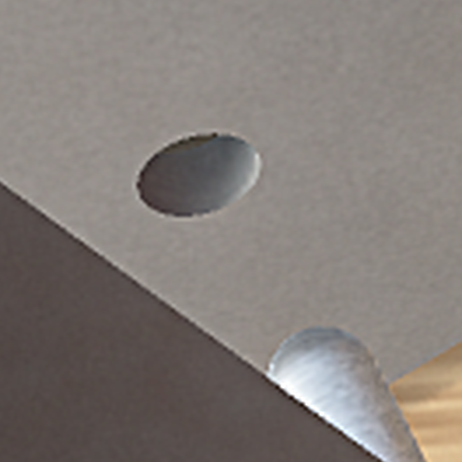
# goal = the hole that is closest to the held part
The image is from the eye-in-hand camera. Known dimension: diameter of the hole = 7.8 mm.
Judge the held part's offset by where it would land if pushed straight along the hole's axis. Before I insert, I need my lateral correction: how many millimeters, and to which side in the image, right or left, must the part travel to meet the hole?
2.5 mm, left
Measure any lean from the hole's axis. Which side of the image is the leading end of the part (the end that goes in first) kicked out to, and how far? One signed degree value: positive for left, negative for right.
6°
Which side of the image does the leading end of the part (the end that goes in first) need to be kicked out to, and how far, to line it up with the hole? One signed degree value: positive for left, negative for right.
-6°
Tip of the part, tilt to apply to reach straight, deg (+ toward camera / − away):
-11°
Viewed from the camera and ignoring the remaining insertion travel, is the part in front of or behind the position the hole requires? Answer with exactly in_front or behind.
in_front
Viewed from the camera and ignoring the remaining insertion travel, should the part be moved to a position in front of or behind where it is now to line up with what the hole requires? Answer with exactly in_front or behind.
behind
